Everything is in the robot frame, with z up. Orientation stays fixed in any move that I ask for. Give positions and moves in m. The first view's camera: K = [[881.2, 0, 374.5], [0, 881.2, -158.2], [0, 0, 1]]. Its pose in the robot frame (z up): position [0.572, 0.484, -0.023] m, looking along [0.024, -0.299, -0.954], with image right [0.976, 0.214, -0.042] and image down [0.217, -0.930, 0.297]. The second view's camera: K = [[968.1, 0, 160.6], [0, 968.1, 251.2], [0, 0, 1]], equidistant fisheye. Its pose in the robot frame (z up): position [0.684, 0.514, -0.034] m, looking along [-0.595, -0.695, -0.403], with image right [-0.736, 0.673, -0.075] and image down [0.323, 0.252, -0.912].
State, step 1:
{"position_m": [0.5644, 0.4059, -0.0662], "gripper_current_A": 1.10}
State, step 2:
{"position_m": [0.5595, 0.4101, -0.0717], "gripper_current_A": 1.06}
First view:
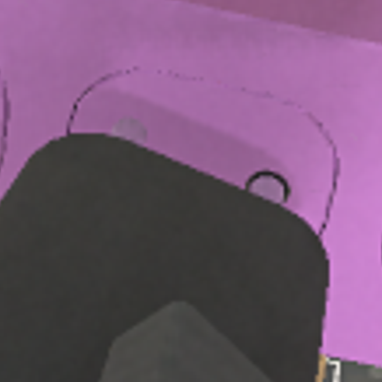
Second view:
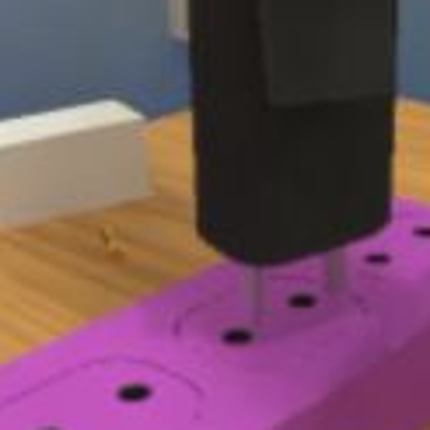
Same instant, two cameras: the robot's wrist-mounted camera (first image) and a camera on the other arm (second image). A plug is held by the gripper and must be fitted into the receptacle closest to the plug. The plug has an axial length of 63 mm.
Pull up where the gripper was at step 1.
[0.5644, 0.4059, -0.0662]
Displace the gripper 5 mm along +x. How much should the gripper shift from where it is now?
[0.0050, 0.0000, 0.0000]
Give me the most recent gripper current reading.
1.06 A
